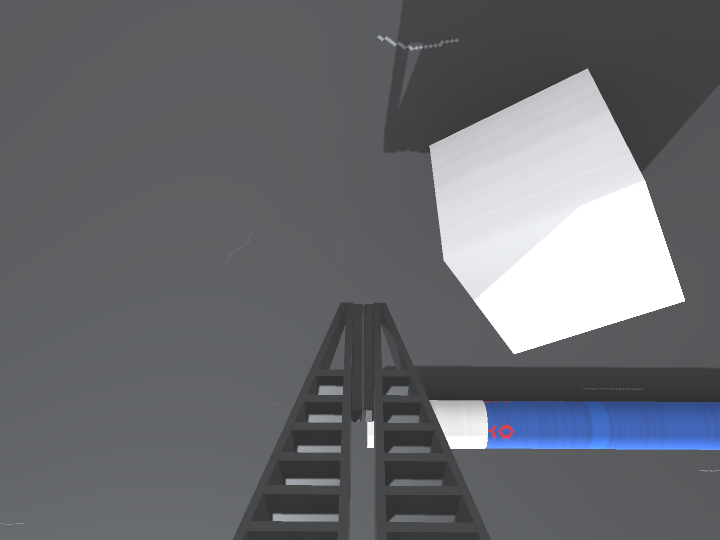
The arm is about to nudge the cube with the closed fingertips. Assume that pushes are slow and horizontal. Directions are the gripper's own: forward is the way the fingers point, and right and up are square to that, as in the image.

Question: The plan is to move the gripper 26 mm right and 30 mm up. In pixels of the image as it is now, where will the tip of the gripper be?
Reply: (498, 214)

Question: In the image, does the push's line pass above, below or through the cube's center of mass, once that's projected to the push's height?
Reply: Above it

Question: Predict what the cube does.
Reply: It slides, and turns clockwise by about 35° (seen from above).

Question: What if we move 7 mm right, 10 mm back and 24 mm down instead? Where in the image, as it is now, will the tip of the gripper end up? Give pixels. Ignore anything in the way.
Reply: (389, 403)

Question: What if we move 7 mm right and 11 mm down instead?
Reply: (392, 339)
